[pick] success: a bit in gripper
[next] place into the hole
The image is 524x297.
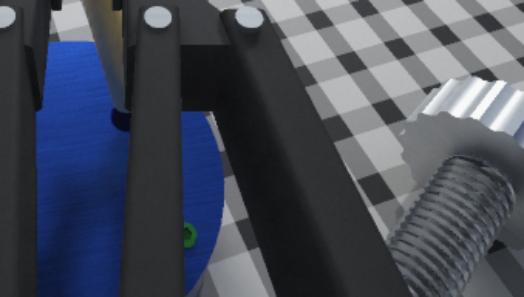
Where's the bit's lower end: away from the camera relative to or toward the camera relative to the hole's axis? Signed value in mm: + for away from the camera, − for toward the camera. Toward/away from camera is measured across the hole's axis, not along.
-1.7
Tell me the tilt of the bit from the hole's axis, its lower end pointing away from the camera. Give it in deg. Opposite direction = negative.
-5
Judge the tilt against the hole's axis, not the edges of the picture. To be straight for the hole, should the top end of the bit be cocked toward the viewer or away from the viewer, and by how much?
Toward the viewer, 5°
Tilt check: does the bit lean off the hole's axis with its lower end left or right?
Right
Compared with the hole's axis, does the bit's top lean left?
Yes
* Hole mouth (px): (127, 116)
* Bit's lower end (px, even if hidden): (128, 100)
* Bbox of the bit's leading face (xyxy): [115, 89, 141, 111]
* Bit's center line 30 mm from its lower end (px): (110, 30)
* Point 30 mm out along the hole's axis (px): (129, 59)
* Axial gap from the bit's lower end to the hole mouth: 12.0 mm
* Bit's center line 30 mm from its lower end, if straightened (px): (131, 37)
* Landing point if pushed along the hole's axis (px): (127, 121)
